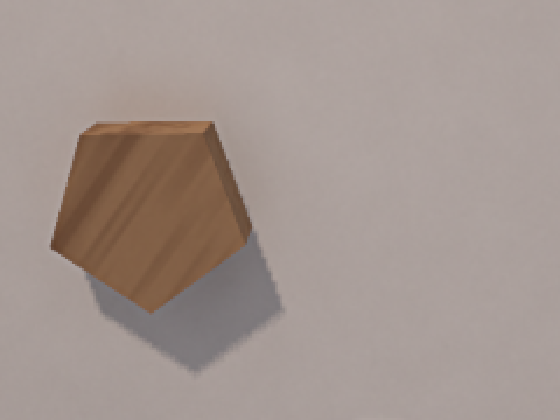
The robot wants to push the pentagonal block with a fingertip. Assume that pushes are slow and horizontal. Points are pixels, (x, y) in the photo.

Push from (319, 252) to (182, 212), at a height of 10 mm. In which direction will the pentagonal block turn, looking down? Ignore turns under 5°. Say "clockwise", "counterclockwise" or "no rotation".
no rotation
